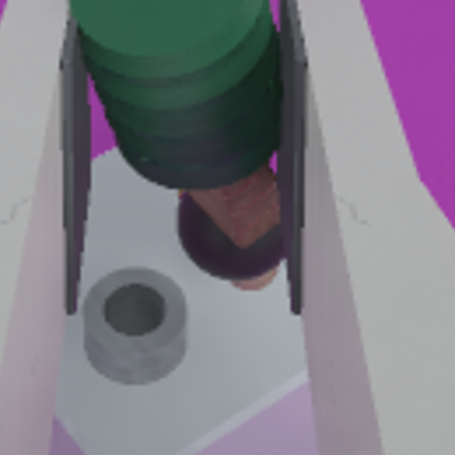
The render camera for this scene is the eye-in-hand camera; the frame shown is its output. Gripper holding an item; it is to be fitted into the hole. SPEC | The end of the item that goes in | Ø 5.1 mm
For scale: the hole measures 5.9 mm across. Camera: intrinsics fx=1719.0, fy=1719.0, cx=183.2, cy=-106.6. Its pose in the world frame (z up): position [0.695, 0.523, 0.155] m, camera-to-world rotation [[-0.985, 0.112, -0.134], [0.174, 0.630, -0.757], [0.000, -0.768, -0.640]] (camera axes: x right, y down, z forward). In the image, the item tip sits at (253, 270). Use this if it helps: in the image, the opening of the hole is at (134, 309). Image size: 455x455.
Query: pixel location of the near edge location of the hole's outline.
(133, 336)
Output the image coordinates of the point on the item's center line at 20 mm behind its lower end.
(217, 157)
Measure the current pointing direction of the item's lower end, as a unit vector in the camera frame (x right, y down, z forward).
[0.18, 0.64, 0.75]
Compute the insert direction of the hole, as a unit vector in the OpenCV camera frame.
[0.00, 0.77, 0.64]
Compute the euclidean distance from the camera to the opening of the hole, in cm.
16.4 cm
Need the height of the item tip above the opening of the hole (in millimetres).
3.4 mm
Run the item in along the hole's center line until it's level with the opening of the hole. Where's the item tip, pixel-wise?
(252, 293)
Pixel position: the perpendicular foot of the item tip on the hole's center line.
(134, 287)
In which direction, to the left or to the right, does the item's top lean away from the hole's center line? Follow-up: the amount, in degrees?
left, 10°
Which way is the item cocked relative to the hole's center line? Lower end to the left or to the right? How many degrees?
right, 10°
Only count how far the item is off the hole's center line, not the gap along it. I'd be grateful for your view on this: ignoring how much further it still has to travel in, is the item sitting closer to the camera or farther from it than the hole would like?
farther
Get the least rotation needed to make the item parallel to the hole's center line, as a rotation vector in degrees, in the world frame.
[8, -12, 0]
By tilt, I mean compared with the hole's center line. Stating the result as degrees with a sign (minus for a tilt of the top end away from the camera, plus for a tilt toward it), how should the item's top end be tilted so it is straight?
-10°
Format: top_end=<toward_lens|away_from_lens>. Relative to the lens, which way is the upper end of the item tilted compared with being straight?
top_end=toward_lens
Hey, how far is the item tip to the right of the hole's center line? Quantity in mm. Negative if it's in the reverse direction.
10.9
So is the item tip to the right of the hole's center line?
yes
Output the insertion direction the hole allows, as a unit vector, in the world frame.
[0.00, 0.00, -1.00]
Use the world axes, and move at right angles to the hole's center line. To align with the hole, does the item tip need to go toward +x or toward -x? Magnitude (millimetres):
+x, 11.1 mm
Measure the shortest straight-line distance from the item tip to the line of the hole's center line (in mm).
11.1 mm
